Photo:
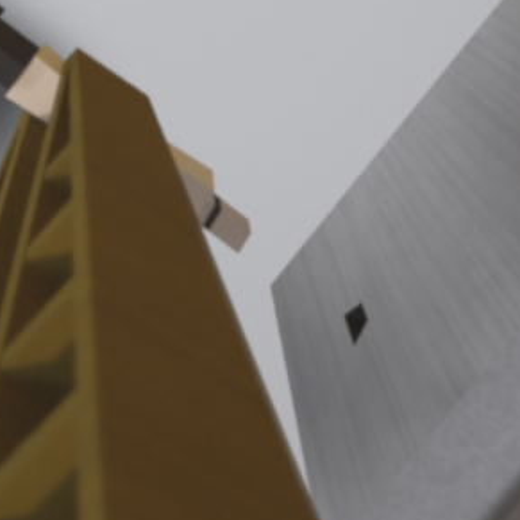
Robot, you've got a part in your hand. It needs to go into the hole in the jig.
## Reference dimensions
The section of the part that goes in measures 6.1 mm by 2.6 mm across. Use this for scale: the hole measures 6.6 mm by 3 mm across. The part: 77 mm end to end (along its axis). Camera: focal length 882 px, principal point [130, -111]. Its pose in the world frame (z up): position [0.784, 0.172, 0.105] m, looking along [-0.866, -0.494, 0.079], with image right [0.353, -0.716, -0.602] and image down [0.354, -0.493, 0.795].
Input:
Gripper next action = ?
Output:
It's lined up and straight, so slide it straight in.
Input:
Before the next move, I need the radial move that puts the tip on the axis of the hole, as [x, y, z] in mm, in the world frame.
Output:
[-0.1, -0.1, 0.0]
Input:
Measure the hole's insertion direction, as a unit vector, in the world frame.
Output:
[0.51, -0.86, 0.00]
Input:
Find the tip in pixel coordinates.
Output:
[243, 234]
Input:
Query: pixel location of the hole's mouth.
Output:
[356, 320]
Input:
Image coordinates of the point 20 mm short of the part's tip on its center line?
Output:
[112, 134]
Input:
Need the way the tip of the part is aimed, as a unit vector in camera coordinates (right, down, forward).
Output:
[0.80, 0.60, -0.02]
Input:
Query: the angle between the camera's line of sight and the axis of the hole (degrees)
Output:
65
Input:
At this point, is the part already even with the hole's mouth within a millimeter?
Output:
No
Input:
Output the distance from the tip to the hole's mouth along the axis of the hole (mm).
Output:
17.2
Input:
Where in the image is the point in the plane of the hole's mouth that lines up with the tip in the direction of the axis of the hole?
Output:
[356, 321]
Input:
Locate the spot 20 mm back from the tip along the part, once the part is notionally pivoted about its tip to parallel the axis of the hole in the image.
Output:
[113, 134]
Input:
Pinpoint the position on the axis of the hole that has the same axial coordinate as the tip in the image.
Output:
[243, 234]
